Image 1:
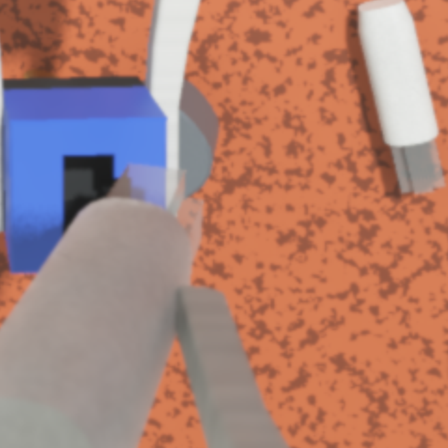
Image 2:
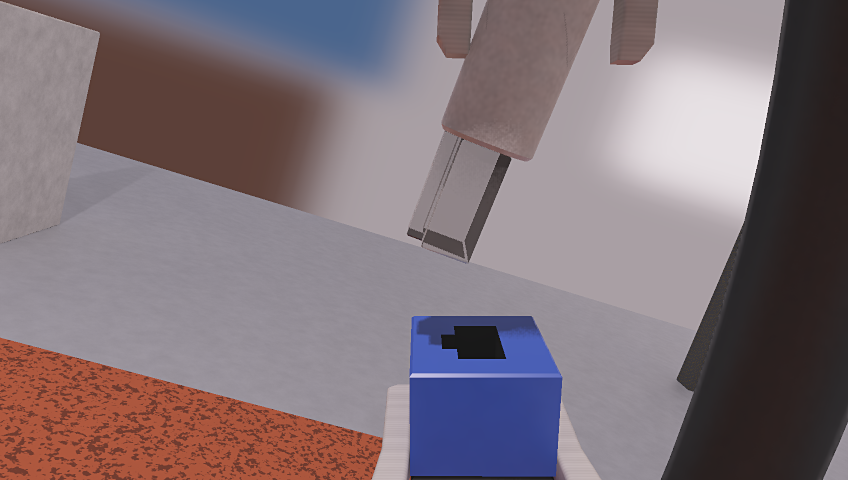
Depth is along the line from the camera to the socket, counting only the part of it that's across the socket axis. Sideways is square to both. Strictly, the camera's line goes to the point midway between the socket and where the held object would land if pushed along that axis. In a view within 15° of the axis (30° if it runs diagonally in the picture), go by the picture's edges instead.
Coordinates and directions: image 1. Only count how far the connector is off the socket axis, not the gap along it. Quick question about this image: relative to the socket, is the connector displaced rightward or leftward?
It's displaced rightward.
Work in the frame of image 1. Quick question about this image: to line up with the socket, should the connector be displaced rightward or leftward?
It should be displaced leftward.
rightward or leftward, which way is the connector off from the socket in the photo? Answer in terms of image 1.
rightward
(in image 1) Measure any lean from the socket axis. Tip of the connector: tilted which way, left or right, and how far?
19° to the right
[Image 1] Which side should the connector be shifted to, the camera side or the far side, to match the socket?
The far side, 1.6 mm.
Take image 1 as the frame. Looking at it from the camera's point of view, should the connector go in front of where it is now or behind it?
behind
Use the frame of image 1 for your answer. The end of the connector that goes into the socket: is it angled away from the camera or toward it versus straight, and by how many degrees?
Away from the camera, 9°
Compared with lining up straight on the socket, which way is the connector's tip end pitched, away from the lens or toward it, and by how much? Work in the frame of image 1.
Away from the lens, 9°
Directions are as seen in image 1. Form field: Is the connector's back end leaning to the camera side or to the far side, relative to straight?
The back end leans 9° to the camera side.
